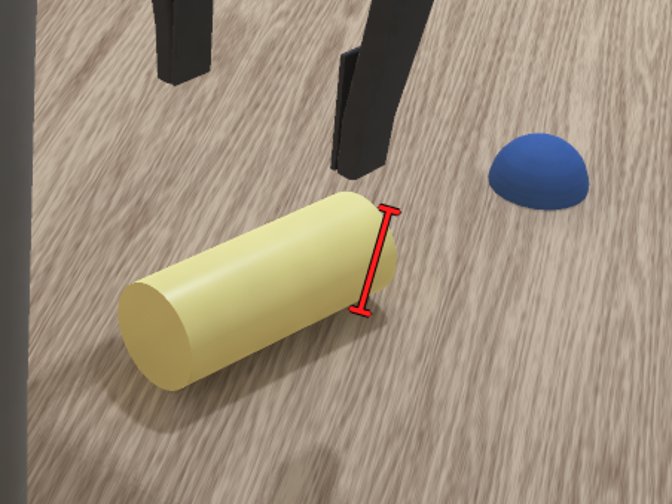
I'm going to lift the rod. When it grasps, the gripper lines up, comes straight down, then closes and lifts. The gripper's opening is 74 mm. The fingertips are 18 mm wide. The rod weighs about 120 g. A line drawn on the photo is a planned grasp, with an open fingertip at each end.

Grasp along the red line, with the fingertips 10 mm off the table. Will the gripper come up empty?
Yes.
